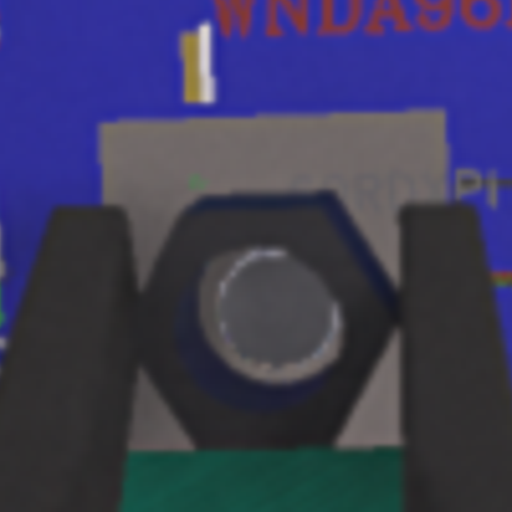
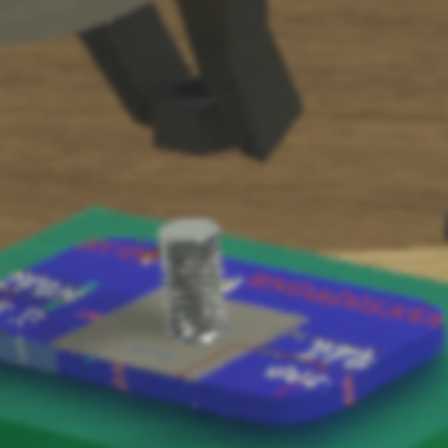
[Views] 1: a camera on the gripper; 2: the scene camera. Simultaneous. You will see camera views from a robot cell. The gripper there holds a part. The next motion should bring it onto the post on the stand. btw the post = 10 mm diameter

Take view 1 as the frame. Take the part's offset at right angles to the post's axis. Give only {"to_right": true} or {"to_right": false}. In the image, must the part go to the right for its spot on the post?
{"to_right": false}

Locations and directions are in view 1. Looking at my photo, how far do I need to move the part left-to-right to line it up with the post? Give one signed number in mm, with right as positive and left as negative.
-2 mm

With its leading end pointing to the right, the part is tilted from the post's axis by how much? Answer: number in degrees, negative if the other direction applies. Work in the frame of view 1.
0

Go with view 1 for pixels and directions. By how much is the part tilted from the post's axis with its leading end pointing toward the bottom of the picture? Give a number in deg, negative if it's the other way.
0

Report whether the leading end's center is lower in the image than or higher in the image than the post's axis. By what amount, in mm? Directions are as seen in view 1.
Higher, 4 mm

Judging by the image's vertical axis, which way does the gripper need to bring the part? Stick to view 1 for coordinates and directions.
Down
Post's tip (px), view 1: (276, 311)
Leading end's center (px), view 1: (275, 305)
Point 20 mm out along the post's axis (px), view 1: (234, 372)
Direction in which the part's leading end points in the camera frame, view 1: [0.00, -0.15, 0.99]
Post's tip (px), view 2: (189, 228)
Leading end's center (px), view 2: (207, 138)
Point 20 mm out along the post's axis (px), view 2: (180, 111)
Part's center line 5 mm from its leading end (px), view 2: (205, 109)
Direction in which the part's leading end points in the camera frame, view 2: [0.07, 0.91, 0.41]
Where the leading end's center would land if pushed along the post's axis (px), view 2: (213, 224)
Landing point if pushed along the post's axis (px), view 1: (302, 267)
